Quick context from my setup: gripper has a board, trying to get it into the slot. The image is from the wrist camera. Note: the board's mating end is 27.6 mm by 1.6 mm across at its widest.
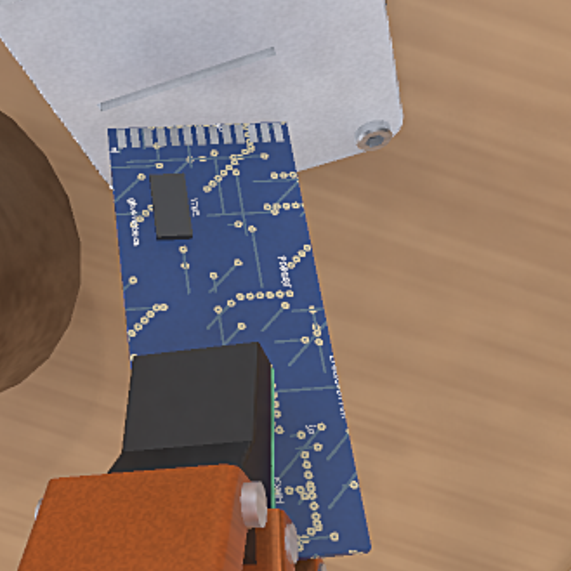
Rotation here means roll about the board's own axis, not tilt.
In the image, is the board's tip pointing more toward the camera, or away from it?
away
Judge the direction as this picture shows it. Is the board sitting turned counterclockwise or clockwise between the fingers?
clockwise
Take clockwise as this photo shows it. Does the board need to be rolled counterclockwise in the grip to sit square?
yes
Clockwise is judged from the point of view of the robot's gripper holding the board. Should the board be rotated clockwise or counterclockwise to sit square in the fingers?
counterclockwise
